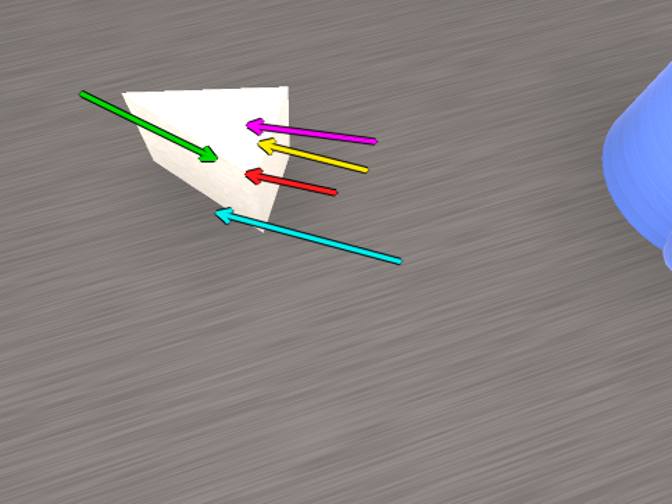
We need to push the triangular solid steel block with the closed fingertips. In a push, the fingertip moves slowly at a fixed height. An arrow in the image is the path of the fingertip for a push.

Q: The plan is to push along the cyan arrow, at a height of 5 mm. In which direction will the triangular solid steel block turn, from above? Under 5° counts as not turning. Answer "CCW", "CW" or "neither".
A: CW
